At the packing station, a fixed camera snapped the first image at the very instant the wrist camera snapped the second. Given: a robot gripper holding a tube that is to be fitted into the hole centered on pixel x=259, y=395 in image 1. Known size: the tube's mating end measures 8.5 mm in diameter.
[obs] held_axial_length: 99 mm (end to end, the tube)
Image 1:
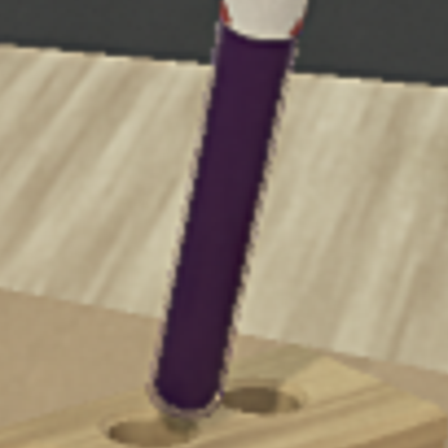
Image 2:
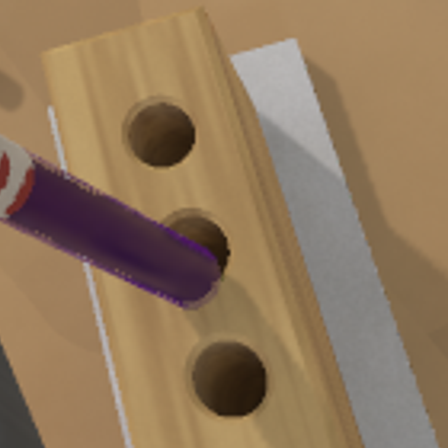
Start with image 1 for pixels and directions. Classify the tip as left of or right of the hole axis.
left
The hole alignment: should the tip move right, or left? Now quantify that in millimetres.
8.6 mm right
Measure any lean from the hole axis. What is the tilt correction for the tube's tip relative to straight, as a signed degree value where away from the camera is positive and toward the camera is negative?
-12°
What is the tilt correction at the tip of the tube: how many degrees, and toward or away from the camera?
12° toward the camera
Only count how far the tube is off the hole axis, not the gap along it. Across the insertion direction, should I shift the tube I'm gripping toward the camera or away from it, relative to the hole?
I should shift it away from the camera.
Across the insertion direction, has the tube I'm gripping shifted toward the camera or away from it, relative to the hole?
It has shifted toward the camera.
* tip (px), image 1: [183, 399]
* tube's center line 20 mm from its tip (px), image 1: [213, 251]
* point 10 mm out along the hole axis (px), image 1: [265, 314]
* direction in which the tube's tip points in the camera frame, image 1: [-0.14, 0.78, 0.61]
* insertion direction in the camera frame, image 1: [-0.04, 0.90, 0.43]
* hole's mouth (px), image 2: [228, 377]
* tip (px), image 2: [193, 277]
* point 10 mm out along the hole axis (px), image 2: [214, 363]
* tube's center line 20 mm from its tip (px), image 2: [123, 241]
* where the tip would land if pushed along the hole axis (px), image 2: [197, 282]
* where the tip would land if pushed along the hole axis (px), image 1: [182, 421]
